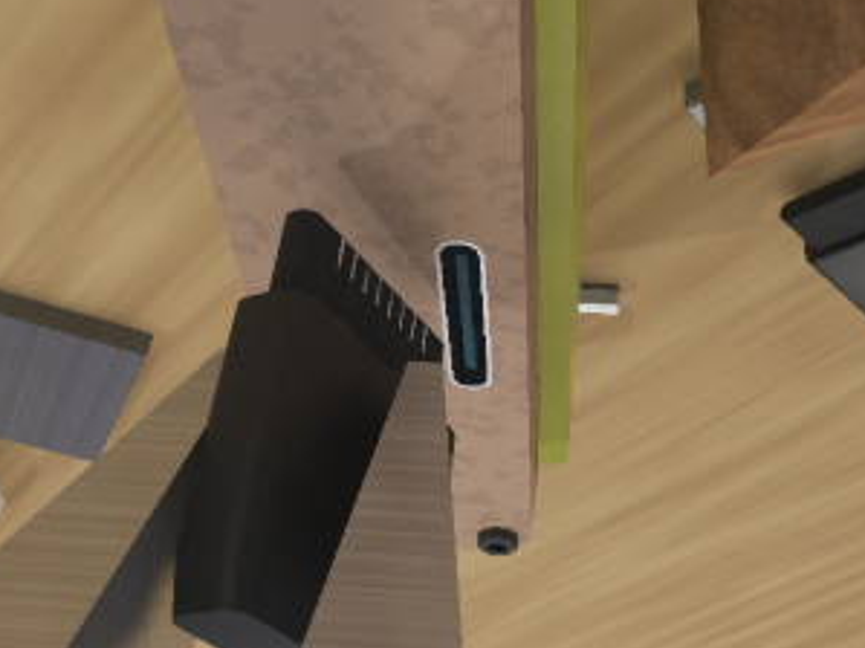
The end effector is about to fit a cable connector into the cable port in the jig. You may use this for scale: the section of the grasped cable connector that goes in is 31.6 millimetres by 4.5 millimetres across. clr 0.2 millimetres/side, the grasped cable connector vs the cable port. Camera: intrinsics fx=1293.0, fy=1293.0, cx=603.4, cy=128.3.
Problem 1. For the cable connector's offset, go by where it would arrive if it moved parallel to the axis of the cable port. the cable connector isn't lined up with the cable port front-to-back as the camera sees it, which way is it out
forward, toward the camera

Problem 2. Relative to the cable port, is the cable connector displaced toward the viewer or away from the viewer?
Toward the viewer

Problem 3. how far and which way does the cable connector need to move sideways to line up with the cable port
12.0 mm right

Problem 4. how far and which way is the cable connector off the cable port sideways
12.0 mm left

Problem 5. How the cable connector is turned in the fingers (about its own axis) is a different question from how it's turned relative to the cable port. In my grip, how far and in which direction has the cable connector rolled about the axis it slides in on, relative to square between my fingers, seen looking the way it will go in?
24° counterclockwise

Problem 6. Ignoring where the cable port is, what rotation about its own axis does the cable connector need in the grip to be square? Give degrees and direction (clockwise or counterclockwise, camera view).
24° clockwise

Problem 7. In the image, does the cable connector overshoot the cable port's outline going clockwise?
No.

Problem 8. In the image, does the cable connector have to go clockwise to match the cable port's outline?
Yes.

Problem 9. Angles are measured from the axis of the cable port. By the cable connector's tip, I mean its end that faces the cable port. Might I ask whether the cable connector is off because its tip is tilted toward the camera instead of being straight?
Yes

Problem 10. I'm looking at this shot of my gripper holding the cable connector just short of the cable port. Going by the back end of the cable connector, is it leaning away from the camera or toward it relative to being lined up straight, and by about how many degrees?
Away from the camera, 2°

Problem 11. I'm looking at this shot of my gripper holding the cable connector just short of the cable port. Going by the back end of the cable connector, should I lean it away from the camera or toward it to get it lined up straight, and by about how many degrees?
Toward the camera, 2°
